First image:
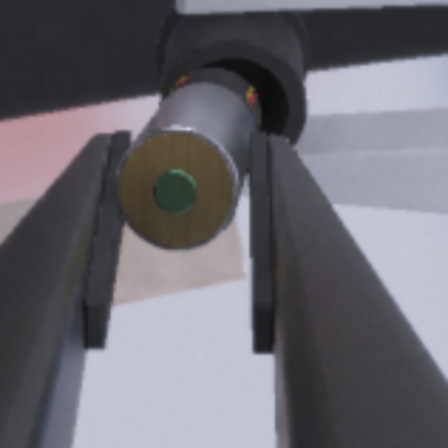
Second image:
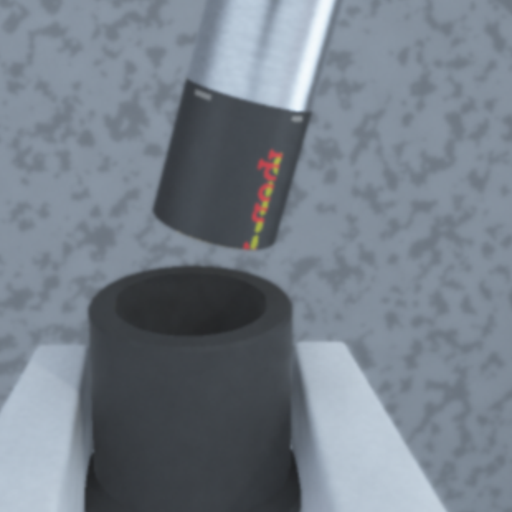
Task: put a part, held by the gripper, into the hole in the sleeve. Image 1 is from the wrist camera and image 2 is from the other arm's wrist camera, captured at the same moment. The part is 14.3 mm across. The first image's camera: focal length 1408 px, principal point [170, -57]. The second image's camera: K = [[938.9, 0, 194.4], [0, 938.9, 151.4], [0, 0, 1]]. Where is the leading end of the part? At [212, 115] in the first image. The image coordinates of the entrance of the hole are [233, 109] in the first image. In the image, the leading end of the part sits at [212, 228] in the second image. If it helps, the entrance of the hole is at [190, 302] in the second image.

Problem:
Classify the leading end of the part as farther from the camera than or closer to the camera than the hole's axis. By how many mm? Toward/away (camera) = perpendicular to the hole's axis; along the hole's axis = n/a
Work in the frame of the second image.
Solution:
Farther, 3.0 mm
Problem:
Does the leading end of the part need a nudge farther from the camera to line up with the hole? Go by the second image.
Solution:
No
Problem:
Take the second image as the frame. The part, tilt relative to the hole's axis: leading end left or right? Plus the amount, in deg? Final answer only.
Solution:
Left, 15°
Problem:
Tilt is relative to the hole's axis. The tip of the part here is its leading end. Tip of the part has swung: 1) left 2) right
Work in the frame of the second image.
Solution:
1
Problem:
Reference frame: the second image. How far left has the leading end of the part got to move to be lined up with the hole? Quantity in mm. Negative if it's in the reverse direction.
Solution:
2.6
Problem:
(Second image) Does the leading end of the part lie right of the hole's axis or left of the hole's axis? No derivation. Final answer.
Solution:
Right
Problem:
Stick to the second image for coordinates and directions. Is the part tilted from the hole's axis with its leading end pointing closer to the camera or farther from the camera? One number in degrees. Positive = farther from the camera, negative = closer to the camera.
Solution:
-4
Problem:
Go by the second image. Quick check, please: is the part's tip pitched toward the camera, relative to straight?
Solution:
Yes
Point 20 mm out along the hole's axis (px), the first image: [233, 168]
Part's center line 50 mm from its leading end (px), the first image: [176, 189]
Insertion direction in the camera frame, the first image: [0.04, -0.30, 0.95]
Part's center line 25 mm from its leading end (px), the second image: [271, 10]
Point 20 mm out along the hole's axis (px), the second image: [188, 127]
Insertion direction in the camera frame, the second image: [0.01, 0.97, 0.25]
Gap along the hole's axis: 7.6 mm
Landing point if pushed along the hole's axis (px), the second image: [213, 291]
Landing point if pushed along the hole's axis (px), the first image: [213, 94]
